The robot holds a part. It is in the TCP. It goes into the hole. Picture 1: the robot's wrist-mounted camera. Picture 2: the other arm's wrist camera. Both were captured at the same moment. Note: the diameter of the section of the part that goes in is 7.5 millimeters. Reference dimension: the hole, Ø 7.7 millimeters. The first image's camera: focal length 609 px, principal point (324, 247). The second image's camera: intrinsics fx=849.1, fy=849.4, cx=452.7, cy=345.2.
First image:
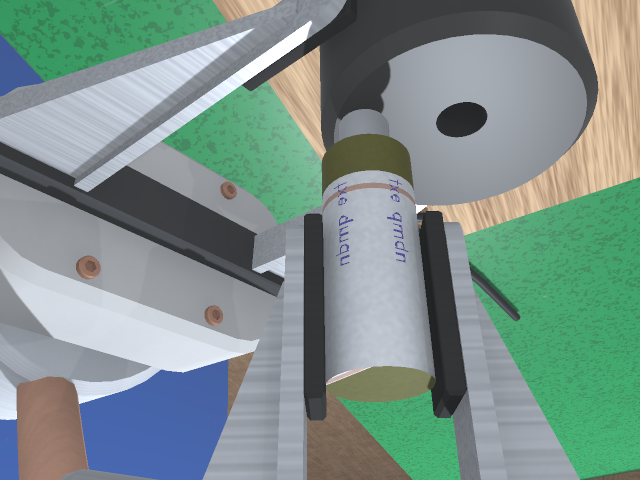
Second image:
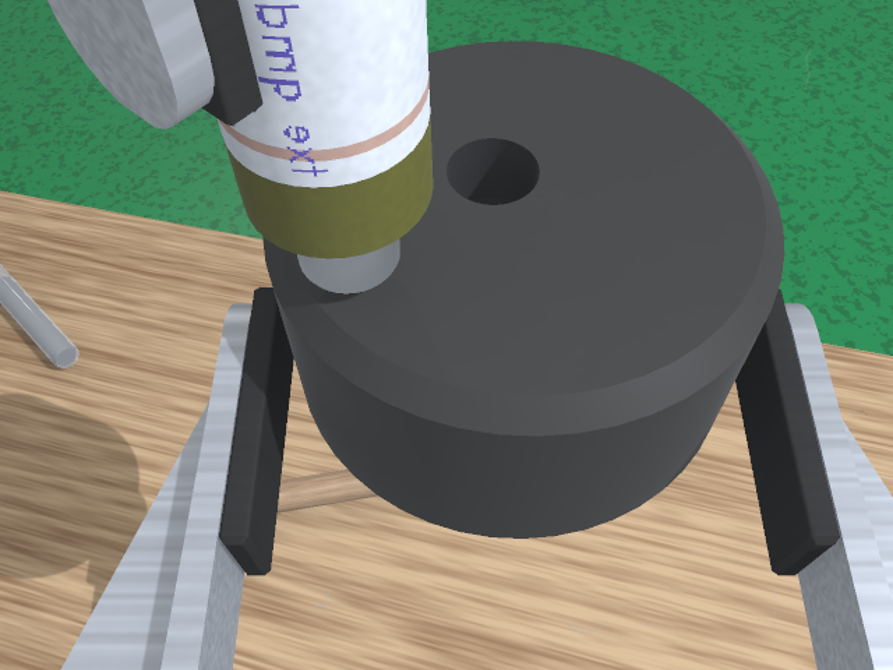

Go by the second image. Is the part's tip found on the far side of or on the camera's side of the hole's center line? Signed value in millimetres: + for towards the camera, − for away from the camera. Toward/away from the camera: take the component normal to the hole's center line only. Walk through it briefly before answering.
The second image: tip at (350, 255), hole at (492, 170)
The first image: tip at (363, 126), hole at (461, 120)
Let g be the gap along the axis, d the offset away from the second image's camera, and s the offset to the right in the second image
s ≈ -11.4 mm
In the second image it looks -6.4 mm out along the axis: 0.72 g + 0.69 d + 0.08 s = -6.4
In the first image it looks -2.3 mm out along the axis: 0.75 g - 0.3 d + 0.59 s = -2.3
Solving: g = 1.9 mm, d = -10.0 mm
Answer: 10.0
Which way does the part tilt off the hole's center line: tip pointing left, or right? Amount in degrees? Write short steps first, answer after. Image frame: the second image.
Tip at (350, 255)
10 mm back along its center line: (333, 153)
If it were straight, that would be at (333, 153)
The difference has a component of 0.0 px left
At about 15.75 px/mm, that's 0.0 / 15.75 = 0.0 mm
Its back end leans asin(0.0 / 10) = 0° that way
Answer: 0 deg
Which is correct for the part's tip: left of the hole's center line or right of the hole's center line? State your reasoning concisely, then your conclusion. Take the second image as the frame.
Tip at (350, 255), hole at (492, 170)
Gap along the axis ≈ 1.9 mm
Pushed straight in, it lands at (353, 271)
Its miss has a component of 144.6 px left
Scale that way ≈ 12.7 px/mm
Offset = 144.6 / 12.7 = 11.4 mm
Answer: Left
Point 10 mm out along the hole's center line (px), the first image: (470, 172)
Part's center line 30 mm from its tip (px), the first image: (375, 309)
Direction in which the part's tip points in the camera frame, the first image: [-0.02, -0.85, 0.52]
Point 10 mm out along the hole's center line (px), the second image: (497, 69)
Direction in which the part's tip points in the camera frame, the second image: [0.01, 0.56, 0.83]
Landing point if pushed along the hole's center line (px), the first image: (362, 116)
